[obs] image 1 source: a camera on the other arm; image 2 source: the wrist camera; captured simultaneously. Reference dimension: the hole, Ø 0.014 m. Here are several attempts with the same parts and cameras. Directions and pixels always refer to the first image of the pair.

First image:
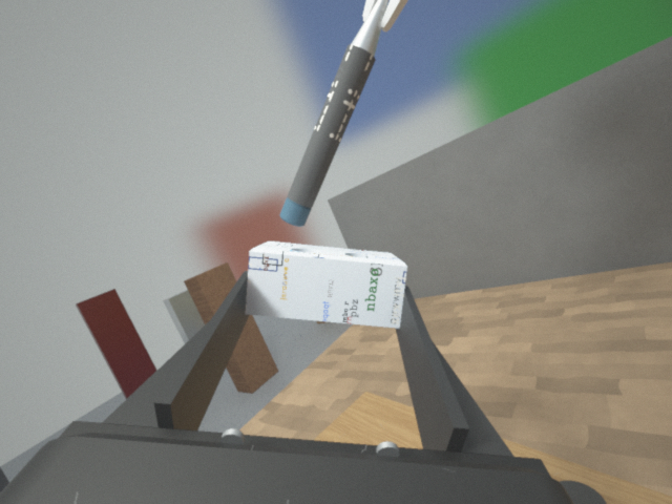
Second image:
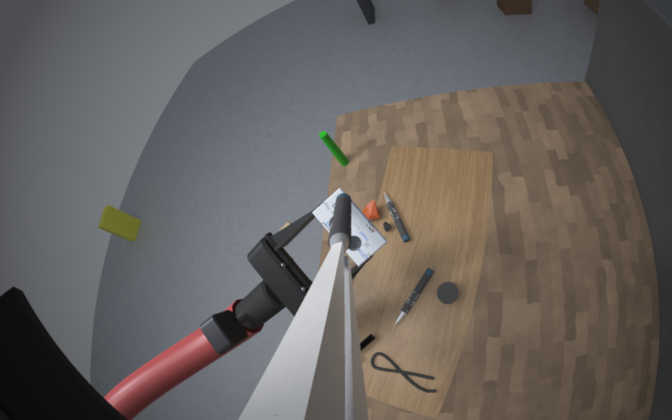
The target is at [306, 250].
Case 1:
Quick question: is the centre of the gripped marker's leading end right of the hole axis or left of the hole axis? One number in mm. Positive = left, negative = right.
8.1

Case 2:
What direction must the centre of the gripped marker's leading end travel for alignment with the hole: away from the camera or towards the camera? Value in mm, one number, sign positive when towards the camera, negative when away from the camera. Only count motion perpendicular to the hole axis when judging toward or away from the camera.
20.1

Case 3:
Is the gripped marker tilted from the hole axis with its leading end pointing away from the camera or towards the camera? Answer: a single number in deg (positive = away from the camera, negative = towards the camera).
13
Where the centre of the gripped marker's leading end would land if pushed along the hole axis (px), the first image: [289, 243]
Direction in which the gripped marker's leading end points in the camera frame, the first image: [-0.41, 0.87, 0.28]

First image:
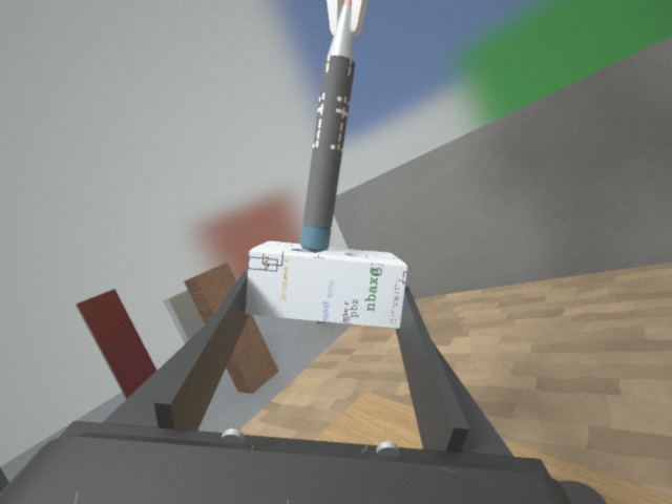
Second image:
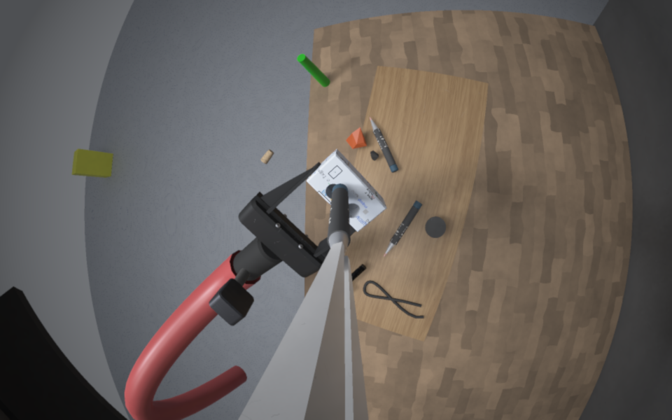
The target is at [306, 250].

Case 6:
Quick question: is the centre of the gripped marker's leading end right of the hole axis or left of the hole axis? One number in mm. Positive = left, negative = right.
-3.3

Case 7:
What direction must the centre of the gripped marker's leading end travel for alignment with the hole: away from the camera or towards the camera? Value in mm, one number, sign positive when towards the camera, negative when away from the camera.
4.7

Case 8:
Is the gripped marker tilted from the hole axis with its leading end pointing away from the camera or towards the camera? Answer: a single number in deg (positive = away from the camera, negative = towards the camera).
1
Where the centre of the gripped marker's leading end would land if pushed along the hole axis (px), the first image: [313, 249]
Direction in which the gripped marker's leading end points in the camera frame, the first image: [-0.15, 0.98, 0.13]

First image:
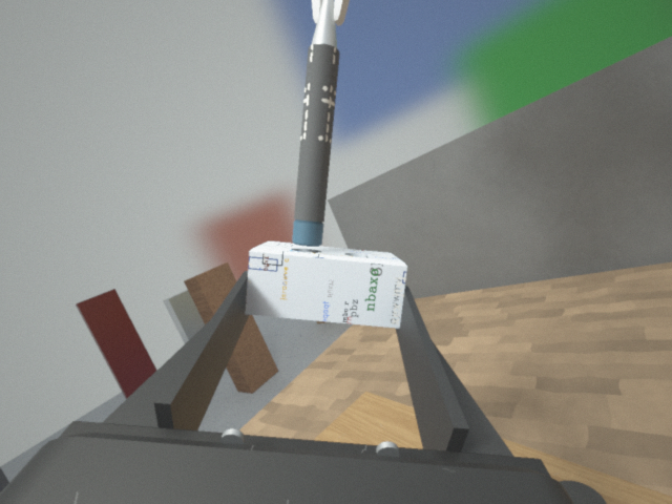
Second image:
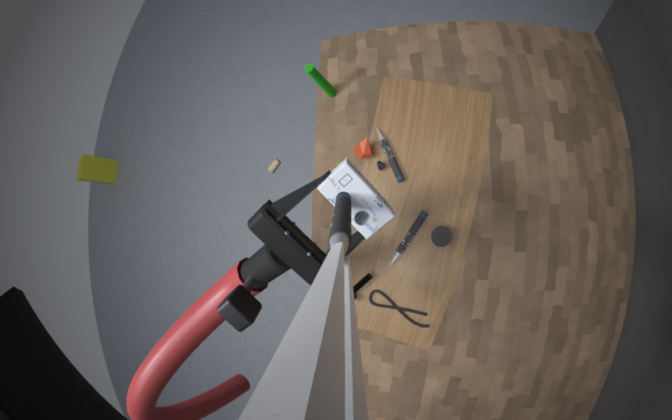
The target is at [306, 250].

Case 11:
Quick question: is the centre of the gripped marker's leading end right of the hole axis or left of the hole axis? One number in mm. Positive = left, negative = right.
0.0

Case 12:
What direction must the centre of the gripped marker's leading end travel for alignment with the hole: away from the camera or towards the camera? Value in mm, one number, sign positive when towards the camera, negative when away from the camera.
0.0

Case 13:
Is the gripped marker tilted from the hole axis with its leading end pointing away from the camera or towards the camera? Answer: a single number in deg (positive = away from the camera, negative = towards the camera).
0
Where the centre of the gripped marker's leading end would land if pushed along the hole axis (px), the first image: [306, 250]
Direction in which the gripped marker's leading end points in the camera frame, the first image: [-0.10, 0.99, 0.11]

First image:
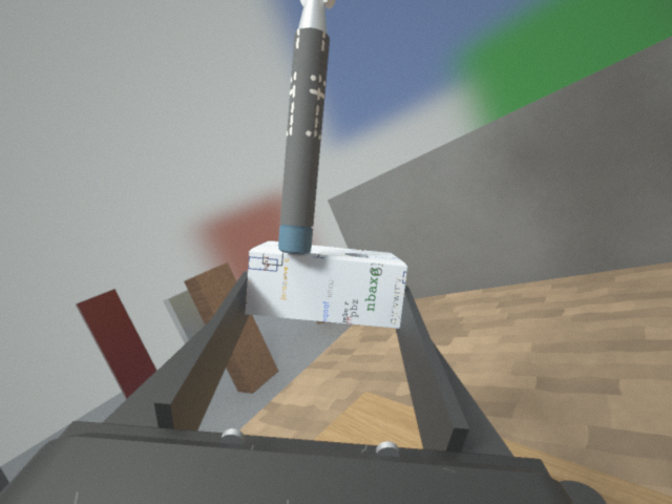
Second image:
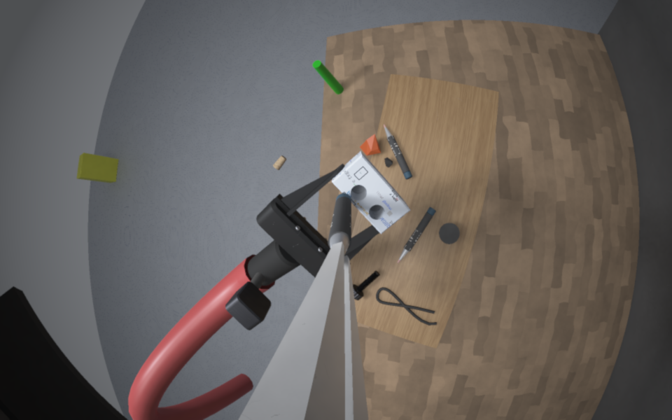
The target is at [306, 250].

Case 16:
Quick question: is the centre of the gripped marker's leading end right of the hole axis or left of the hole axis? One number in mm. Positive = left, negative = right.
4.9

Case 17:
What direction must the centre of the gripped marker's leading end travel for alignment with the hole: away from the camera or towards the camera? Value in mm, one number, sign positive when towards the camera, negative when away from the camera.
-13.6

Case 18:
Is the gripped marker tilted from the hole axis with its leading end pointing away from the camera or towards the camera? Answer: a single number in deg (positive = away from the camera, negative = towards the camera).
0
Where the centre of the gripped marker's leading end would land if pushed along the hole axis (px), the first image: [294, 253]
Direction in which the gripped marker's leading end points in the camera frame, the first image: [-0.10, 0.99, 0.11]

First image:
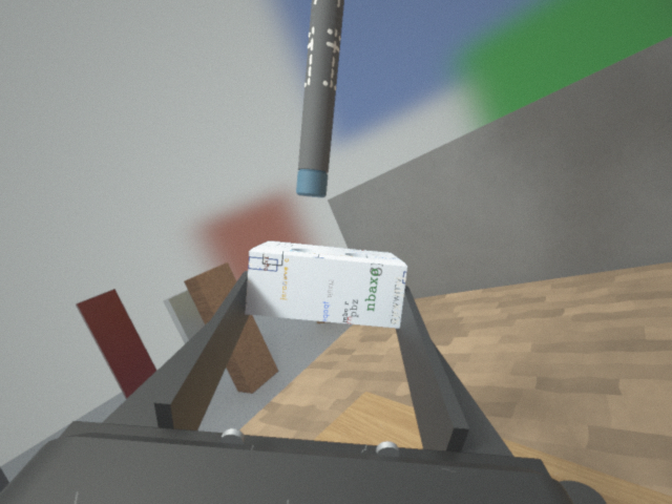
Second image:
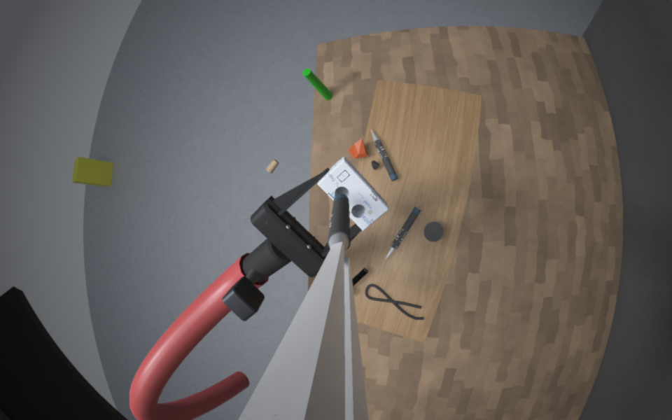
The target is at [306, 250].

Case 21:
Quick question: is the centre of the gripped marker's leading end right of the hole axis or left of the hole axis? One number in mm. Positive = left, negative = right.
0.1

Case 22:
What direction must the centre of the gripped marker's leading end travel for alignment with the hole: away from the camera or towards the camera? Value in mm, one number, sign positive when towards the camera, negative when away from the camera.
-0.1

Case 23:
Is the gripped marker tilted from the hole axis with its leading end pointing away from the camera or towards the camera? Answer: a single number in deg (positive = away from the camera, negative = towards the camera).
0
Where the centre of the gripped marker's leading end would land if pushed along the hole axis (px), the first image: [306, 250]
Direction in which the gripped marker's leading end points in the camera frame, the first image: [-0.10, 0.99, 0.11]

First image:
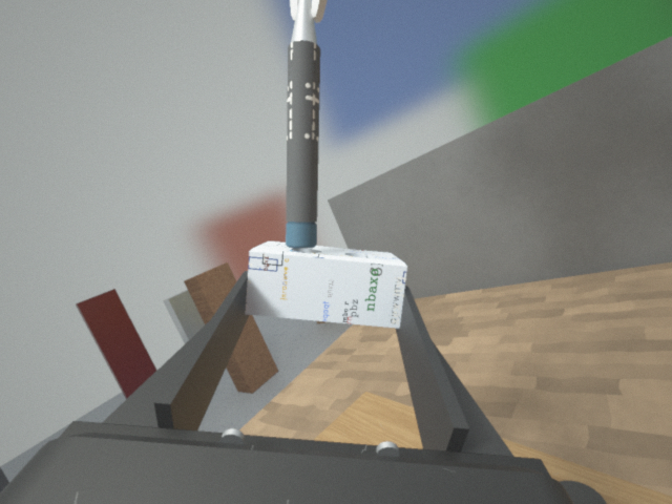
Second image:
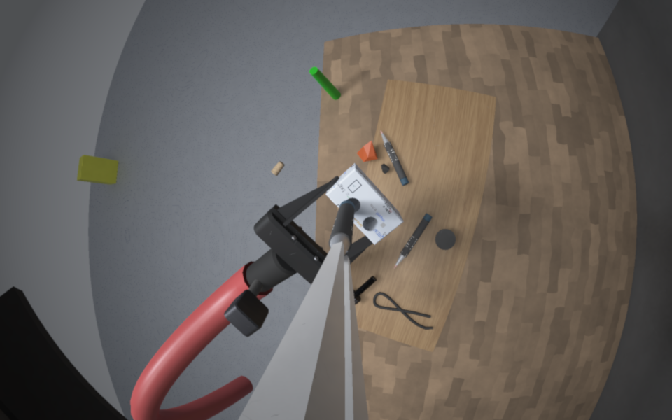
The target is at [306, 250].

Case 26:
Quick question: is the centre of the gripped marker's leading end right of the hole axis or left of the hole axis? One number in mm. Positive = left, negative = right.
2.4

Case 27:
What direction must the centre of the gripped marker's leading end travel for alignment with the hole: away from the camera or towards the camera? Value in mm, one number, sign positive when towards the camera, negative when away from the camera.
-4.2

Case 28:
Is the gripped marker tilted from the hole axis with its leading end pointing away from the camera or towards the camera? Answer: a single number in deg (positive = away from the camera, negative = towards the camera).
-2
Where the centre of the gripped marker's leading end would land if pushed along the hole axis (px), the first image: [301, 251]
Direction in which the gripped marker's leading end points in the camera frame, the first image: [-0.03, 1.00, 0.09]
